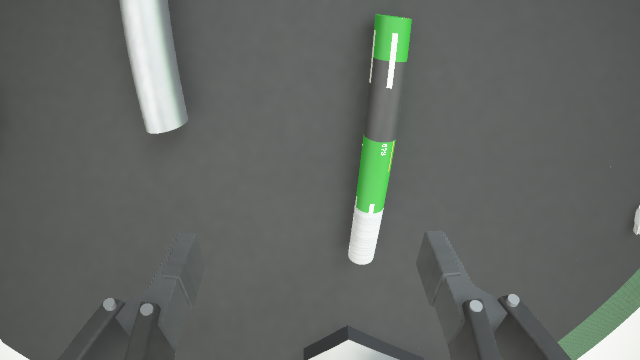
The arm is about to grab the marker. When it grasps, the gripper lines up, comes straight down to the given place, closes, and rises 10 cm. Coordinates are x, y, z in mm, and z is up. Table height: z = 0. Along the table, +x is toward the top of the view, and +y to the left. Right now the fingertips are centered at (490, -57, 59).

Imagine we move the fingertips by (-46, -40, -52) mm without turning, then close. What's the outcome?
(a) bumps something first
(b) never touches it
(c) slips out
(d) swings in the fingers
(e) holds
e
